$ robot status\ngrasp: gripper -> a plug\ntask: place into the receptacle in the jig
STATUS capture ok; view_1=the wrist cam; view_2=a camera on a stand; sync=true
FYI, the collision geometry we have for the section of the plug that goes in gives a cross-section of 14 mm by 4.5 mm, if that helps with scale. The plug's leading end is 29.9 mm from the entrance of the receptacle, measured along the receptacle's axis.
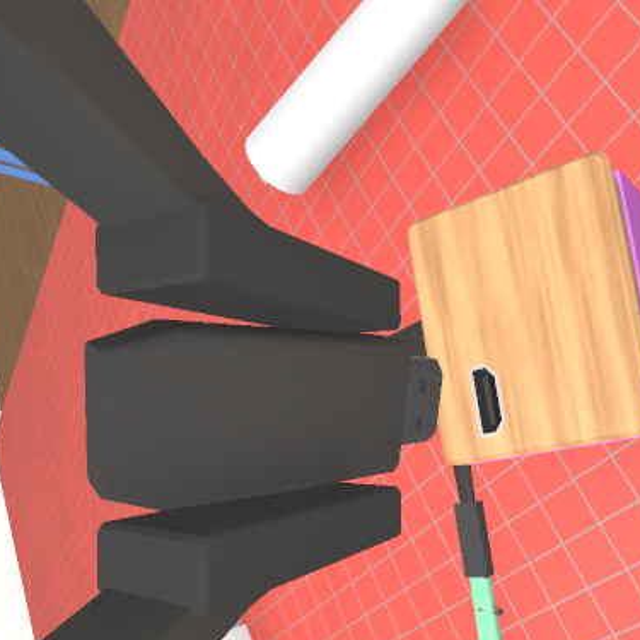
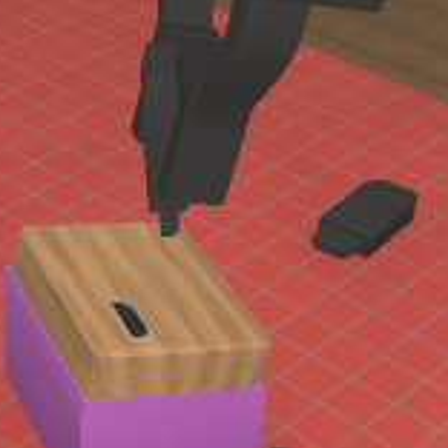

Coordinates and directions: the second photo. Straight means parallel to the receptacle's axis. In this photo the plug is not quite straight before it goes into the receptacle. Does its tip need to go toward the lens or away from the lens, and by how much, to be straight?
Toward the lens, 9°
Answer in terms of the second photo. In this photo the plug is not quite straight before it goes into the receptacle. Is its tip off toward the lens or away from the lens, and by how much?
Away from the lens, 9°
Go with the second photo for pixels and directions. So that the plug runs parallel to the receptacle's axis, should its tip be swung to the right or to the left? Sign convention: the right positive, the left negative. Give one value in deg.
-15
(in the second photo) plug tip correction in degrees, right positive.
-15
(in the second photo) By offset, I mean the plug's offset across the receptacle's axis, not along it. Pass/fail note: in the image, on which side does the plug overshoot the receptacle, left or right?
Right
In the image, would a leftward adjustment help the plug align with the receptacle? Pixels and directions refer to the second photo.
Yes
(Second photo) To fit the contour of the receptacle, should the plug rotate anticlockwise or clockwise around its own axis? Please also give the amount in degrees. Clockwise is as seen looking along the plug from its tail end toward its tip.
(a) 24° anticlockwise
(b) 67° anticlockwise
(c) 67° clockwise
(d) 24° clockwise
a
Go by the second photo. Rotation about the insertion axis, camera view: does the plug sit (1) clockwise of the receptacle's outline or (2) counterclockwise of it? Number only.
1
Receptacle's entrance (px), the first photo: (487, 400)
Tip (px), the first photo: (431, 400)
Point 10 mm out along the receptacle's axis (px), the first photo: (468, 399)
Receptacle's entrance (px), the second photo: (131, 319)
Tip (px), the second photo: (170, 220)
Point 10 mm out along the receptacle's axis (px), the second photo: (139, 286)
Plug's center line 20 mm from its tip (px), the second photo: (165, 150)
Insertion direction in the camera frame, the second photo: [-0.18, 0.83, 0.52]
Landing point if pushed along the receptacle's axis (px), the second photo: (142, 321)
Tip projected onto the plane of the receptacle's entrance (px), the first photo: (499, 402)
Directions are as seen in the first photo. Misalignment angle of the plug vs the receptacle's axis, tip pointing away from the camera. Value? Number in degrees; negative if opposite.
-17
